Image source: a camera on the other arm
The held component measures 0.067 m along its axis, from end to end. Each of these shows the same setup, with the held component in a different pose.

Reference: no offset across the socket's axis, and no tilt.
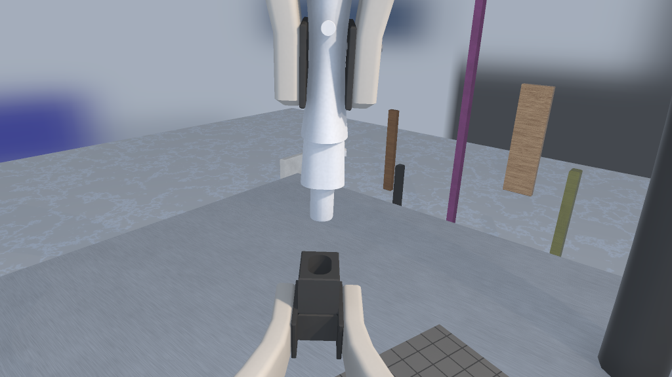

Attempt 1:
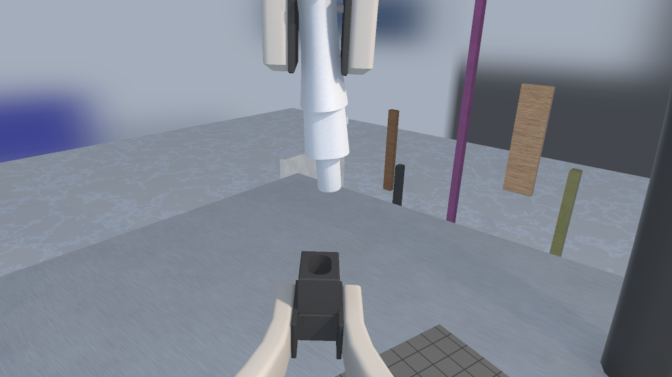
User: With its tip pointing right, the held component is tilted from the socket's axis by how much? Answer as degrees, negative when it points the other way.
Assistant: 6
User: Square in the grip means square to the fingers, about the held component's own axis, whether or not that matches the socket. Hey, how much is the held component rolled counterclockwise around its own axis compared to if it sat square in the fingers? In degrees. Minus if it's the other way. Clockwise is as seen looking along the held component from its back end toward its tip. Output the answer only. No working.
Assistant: 0
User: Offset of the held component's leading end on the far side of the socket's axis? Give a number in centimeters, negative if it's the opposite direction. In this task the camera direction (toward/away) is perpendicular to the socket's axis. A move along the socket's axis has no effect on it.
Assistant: 0.22
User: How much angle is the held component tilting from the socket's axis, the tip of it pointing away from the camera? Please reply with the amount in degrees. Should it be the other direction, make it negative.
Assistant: 2
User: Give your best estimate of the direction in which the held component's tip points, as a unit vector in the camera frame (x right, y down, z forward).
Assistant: [0.06, 0.91, 0.40]
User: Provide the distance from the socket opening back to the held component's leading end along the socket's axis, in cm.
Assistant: 2.63

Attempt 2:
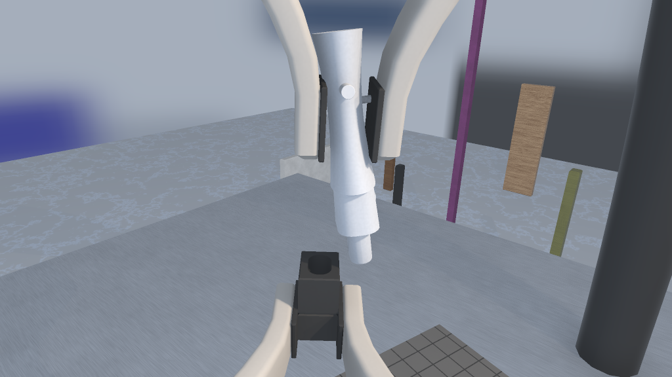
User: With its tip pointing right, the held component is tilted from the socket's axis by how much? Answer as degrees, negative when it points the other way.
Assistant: 9
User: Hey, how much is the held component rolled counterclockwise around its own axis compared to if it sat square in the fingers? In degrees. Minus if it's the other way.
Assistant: 0
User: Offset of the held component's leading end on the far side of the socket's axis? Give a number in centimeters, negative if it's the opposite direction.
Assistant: 0.09
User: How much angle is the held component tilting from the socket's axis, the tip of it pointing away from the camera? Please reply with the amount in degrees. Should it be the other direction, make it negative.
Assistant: 0
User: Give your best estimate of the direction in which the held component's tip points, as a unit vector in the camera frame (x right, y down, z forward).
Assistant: [0.11, 0.93, 0.36]
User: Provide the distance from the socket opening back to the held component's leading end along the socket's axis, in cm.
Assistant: 0.36

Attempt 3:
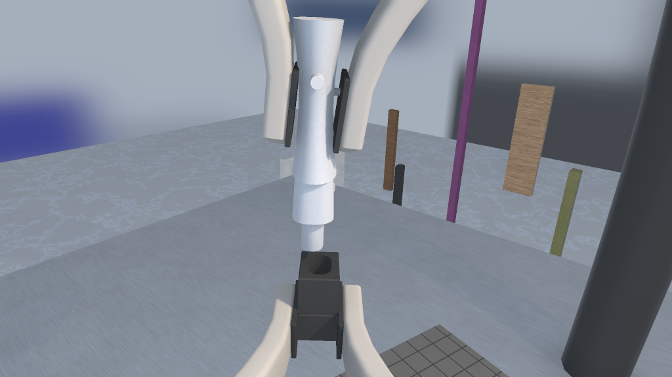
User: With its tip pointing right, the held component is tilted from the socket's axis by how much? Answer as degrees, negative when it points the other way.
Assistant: 0
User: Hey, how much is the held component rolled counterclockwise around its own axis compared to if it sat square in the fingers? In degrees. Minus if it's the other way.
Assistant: 0
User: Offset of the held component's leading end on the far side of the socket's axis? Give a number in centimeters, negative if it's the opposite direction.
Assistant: 0.39
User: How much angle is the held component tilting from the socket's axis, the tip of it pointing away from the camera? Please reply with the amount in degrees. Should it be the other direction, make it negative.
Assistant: 2
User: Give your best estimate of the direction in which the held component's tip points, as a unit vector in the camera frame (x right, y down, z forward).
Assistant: [-0.05, 0.91, 0.40]
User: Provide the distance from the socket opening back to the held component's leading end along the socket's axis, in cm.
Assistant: 0.56

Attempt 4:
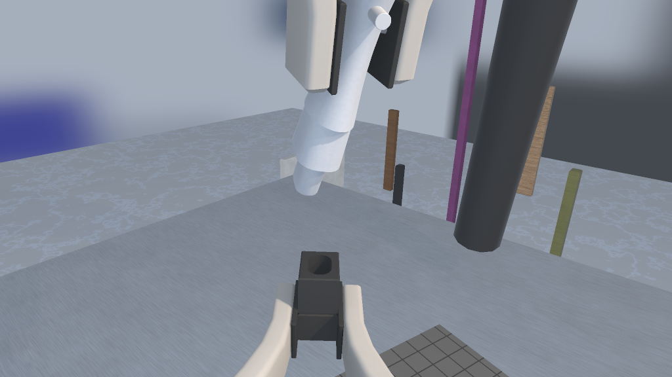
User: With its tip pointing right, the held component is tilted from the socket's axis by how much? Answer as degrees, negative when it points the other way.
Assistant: -15
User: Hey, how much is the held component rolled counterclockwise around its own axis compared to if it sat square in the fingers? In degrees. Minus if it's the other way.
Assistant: -12
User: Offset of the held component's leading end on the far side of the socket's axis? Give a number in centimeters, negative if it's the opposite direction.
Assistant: 0.07
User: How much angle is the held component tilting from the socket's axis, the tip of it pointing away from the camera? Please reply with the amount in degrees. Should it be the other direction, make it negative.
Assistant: 15
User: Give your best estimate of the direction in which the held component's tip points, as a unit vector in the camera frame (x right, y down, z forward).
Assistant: [-0.30, 0.77, 0.56]
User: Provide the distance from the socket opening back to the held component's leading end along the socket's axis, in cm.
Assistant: 2.69

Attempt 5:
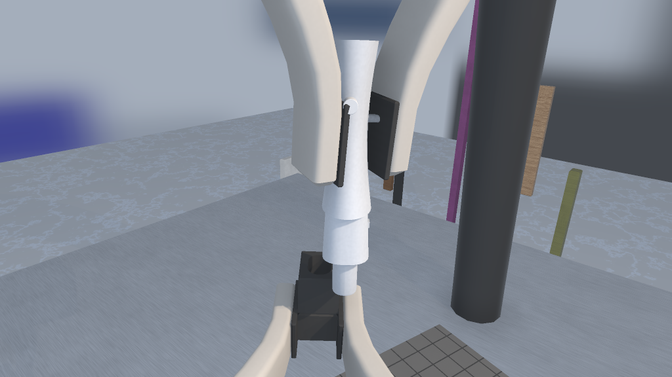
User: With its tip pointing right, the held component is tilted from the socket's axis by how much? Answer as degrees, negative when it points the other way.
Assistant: 2
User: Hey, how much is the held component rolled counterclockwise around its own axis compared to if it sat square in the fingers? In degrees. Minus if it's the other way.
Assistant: -30
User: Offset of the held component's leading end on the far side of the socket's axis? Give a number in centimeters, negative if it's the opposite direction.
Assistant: -1.27
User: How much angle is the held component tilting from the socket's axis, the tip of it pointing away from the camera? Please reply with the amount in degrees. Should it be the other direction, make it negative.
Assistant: -3
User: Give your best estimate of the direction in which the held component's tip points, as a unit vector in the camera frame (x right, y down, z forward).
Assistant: [-0.02, 0.95, 0.31]
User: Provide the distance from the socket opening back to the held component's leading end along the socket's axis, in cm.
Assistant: 0.11

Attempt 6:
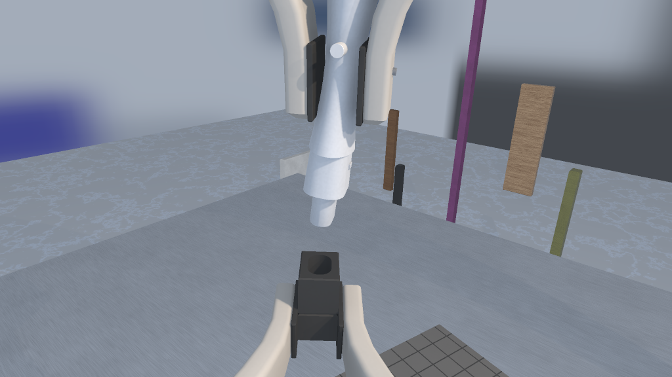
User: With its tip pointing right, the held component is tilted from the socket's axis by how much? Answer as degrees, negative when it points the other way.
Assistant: -5
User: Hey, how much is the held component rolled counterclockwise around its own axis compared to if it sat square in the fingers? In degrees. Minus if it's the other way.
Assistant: 0
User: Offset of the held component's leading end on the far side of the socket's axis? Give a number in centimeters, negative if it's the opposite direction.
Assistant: 0.52
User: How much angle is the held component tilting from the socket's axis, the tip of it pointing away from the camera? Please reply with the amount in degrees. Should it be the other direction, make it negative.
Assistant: 4
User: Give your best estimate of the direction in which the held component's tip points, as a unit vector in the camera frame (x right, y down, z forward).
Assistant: [-0.13, 0.90, 0.42]
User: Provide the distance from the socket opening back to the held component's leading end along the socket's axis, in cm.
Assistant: 1.36

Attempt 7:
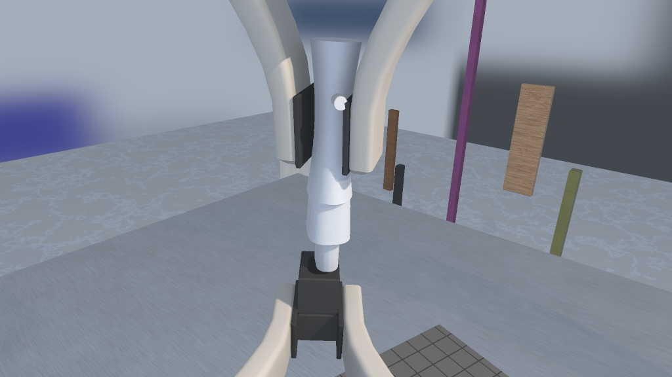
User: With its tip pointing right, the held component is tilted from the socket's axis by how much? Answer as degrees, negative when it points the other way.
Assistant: 0
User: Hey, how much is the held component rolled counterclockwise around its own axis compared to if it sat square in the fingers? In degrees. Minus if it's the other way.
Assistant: 27
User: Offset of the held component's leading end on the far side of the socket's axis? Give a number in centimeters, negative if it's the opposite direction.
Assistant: -0.01
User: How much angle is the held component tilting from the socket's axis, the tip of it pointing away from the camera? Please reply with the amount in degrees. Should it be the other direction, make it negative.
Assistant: 0
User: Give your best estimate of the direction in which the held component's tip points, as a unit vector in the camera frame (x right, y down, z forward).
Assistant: [-0.05, 0.93, 0.37]
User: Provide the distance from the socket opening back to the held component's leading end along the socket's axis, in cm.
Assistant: 0.07
